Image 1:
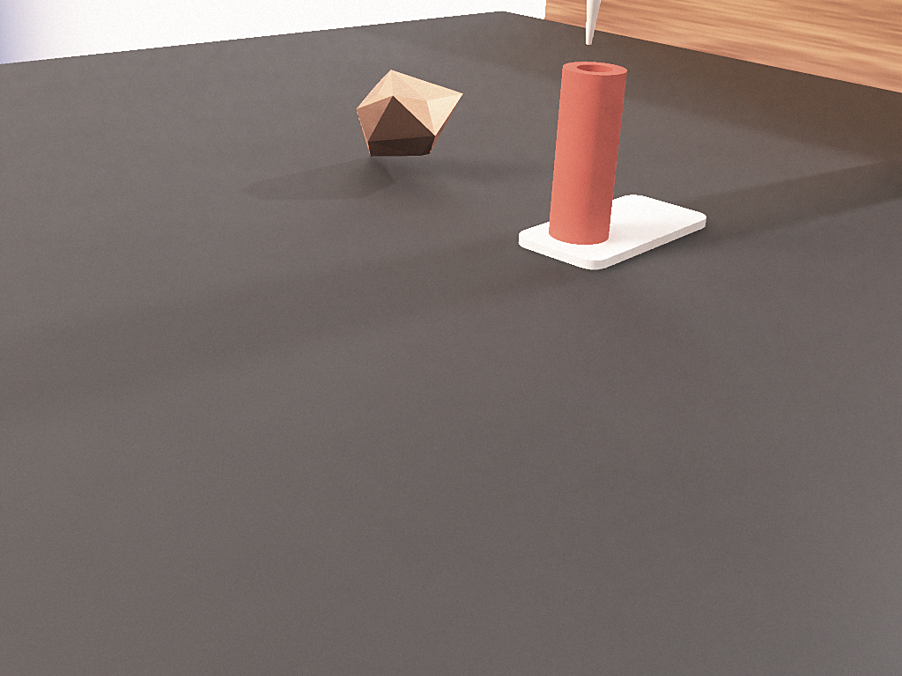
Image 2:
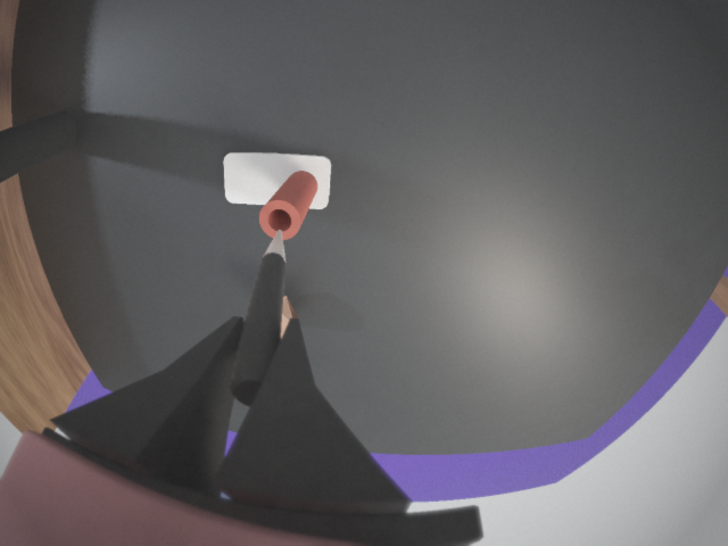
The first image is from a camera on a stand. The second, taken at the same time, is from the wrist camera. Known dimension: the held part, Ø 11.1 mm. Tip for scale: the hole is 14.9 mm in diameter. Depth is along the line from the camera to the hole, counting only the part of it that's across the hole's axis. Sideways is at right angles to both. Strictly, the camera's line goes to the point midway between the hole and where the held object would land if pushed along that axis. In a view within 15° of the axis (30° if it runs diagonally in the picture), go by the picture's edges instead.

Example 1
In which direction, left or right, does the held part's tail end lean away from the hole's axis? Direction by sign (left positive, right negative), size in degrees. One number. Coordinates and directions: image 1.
-1

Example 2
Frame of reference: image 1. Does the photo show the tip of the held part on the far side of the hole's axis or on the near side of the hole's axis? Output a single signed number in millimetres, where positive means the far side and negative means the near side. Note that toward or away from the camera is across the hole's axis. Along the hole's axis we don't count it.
-0.9

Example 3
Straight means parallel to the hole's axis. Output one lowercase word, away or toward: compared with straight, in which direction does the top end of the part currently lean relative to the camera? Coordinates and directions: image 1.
toward

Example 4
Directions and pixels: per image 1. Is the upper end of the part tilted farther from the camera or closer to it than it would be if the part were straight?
closer
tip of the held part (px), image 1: [588, 43]
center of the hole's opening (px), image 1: [594, 68]
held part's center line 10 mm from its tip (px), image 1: [591, 20]
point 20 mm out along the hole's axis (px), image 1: [599, 18]
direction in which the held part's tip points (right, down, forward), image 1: [-0.03, 0.77, 0.63]
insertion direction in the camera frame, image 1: [-0.04, 0.90, 0.42]
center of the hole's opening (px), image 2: [279, 220]
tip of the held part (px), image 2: [279, 231]
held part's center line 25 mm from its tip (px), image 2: [276, 245]
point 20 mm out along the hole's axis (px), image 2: [270, 235]
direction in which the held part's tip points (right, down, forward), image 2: [-0.20, -0.41, 0.89]
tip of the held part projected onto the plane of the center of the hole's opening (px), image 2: [283, 224]
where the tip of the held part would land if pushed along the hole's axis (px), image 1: [586, 68]
